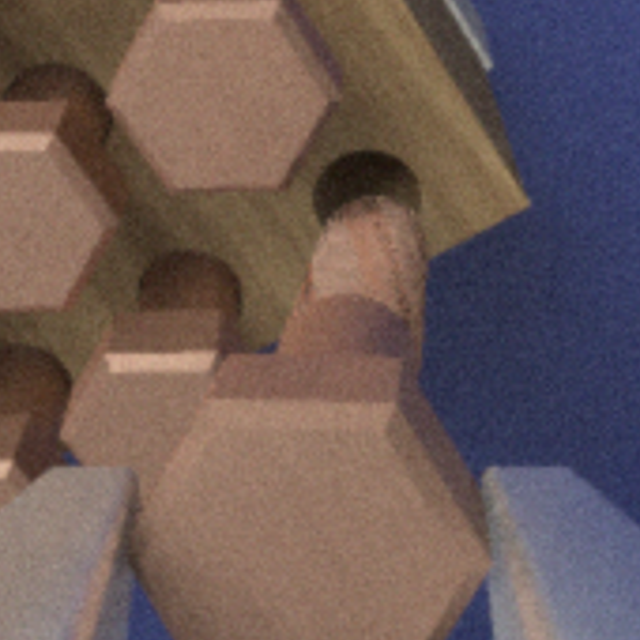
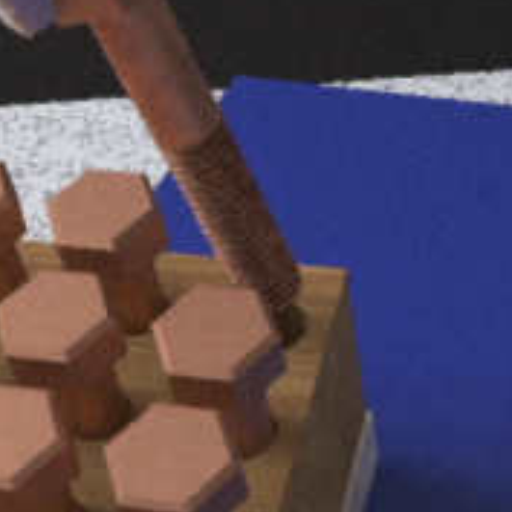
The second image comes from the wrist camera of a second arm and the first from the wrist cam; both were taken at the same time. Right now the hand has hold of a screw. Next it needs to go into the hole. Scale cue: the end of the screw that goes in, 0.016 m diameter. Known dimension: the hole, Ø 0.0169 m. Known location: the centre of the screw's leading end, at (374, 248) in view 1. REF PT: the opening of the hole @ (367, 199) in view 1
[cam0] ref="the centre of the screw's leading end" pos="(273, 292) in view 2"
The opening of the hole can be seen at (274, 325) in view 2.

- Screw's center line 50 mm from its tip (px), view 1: (348, 362)
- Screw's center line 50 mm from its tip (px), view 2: (187, 125)
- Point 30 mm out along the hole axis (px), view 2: (257, 240)
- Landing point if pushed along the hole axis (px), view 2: (280, 327)
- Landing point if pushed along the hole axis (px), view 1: (371, 208)
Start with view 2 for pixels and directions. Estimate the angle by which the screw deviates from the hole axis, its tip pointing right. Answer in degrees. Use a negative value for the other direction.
13
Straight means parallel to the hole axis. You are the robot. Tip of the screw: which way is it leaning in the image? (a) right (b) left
a
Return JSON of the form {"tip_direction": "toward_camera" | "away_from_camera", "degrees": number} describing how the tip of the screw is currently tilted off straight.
{"tip_direction": "toward_camera", "degrees": 8}
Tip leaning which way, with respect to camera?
Toward the camera.
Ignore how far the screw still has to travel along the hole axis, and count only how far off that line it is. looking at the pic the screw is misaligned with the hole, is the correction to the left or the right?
to the left
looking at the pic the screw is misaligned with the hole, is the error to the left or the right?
to the right
